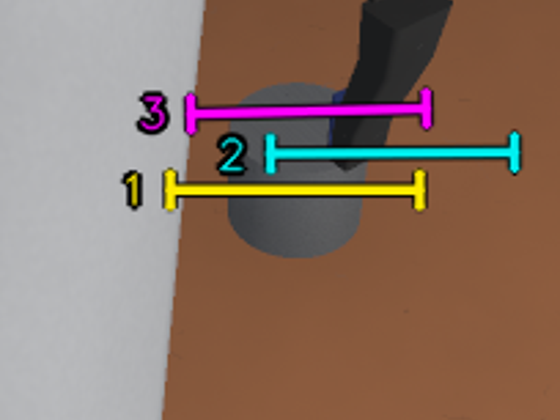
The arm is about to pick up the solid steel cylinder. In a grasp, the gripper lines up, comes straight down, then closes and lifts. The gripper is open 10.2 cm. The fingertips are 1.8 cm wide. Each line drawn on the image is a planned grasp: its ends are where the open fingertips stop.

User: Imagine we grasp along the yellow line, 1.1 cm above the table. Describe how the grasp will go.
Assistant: It's held firmly, and lifts cleanly.
